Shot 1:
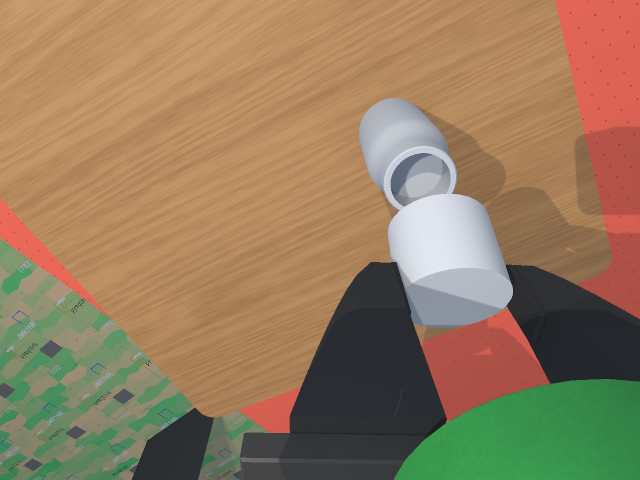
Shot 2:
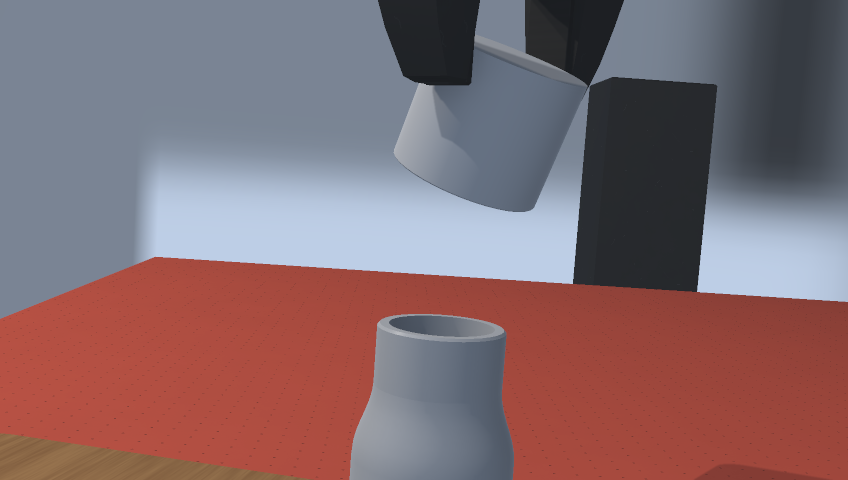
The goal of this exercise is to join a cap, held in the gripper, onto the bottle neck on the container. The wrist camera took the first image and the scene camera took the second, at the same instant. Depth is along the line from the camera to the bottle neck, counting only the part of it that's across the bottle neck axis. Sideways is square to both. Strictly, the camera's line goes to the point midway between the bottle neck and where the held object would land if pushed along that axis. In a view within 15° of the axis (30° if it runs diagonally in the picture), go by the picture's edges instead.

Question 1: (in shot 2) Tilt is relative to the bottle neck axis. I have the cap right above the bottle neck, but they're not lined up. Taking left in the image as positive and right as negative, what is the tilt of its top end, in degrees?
-17°
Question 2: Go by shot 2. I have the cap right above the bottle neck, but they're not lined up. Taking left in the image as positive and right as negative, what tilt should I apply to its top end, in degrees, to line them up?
17°
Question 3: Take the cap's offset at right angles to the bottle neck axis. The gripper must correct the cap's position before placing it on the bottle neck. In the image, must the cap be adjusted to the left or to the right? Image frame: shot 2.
To the left
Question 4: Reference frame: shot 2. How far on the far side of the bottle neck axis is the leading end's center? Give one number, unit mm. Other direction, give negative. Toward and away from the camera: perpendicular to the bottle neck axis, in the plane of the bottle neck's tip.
-3.2
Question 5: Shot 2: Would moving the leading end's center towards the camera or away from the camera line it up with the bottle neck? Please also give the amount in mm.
away, 3.2 mm
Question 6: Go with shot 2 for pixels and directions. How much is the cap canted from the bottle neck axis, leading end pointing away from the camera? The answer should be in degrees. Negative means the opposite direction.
14
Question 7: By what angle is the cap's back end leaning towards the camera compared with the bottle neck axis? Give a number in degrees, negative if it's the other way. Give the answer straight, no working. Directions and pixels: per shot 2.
14
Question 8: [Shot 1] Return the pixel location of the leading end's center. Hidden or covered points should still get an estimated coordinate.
[437, 228]
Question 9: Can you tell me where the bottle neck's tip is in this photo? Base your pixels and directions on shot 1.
[420, 182]
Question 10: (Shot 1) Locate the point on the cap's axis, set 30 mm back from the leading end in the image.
[453, 298]
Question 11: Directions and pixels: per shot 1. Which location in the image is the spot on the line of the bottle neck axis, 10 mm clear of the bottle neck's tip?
[425, 190]
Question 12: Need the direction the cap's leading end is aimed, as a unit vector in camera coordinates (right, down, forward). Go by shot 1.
[0.00, -0.77, 0.64]
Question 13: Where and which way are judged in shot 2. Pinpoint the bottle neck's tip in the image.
[442, 325]
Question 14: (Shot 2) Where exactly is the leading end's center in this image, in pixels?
[464, 178]
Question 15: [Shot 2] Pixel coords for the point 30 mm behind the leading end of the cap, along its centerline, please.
[512, 59]
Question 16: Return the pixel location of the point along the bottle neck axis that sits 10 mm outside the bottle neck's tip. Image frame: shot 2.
[444, 285]
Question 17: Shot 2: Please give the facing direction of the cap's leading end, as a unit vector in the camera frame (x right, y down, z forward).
[-0.35, 0.88, 0.32]
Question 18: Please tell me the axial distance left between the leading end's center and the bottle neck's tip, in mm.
36.7 mm
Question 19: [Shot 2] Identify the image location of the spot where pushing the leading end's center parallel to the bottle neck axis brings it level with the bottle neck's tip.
[453, 328]
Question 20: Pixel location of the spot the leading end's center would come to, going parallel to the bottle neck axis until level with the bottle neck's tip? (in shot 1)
[417, 191]
